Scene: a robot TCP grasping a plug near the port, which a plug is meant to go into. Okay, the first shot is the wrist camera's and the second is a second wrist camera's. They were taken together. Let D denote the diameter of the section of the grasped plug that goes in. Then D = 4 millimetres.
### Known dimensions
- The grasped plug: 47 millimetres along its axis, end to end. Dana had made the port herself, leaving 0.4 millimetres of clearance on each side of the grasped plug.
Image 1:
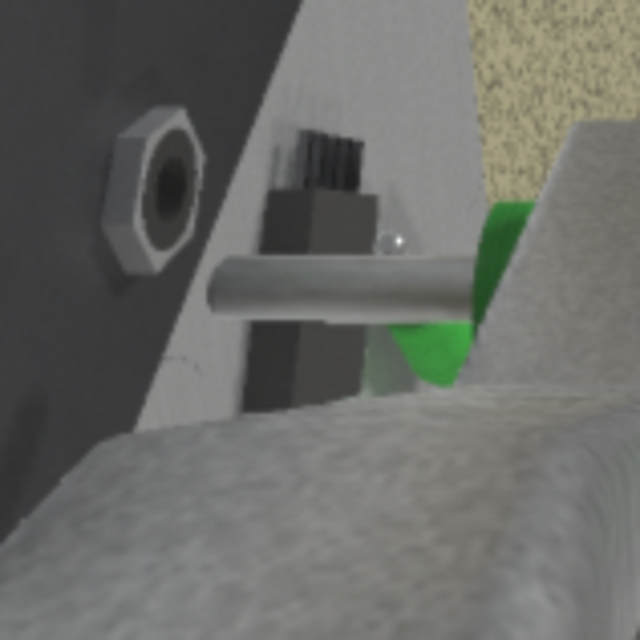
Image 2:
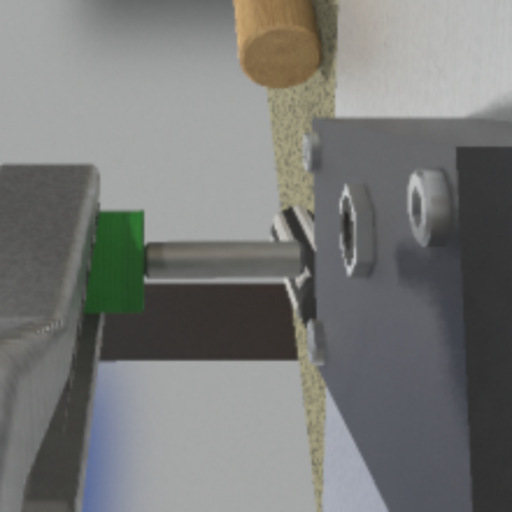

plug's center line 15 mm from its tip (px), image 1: (447, 288)
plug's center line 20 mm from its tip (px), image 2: (125, 260)
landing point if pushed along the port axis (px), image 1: (113, 287)
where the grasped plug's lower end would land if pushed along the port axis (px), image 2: (362, 258)
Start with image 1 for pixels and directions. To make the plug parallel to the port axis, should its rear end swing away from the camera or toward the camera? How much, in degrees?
away, 1 degree
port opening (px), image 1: (170, 188)
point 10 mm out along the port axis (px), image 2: (265, 230)
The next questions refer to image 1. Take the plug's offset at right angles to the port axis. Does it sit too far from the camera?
No.
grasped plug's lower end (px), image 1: (216, 287)
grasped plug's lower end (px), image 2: (303, 258)
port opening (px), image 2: (347, 230)
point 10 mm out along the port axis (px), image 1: (313, 188)
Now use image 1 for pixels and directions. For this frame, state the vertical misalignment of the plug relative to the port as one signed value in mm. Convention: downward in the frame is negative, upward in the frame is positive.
-6.3 mm
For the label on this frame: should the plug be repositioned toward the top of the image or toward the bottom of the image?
Top
